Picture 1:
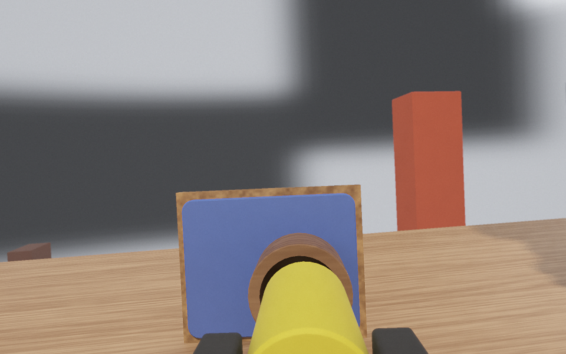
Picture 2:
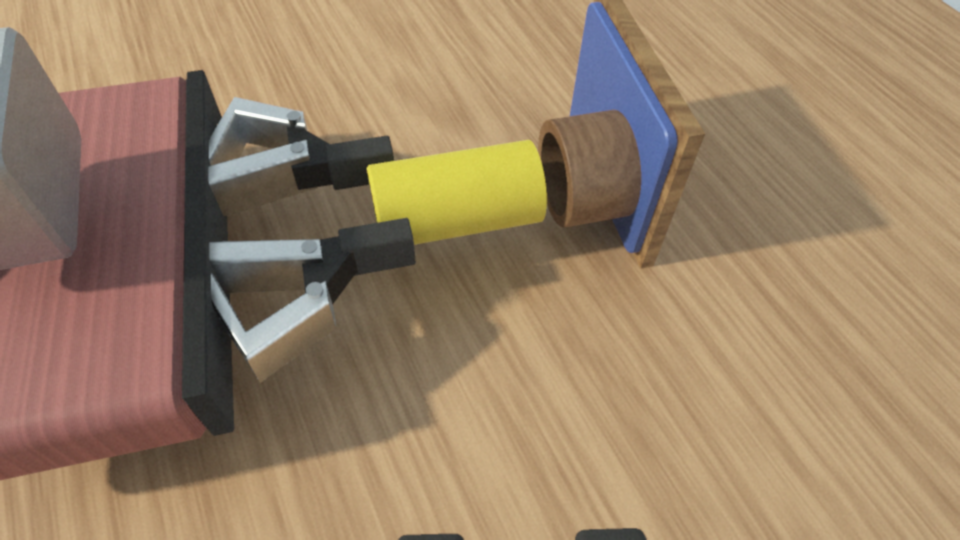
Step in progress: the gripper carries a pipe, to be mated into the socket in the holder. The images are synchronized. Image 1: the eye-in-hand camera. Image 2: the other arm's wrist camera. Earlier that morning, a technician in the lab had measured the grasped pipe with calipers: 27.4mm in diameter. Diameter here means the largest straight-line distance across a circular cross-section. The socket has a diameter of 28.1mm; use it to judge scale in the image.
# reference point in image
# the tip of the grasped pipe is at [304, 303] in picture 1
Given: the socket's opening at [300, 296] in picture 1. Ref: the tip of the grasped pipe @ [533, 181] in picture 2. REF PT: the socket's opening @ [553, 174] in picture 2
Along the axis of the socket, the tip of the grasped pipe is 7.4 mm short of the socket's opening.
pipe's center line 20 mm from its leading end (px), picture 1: [306, 329]
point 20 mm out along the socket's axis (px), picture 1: [300, 319]
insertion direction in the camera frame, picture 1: [0.04, -0.03, 1.00]
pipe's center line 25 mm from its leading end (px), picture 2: [460, 193]
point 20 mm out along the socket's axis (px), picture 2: [495, 184]
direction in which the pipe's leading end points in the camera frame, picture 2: [0.97, -0.18, 0.15]
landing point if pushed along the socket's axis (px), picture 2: [555, 177]
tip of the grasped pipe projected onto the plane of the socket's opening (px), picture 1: [304, 296]
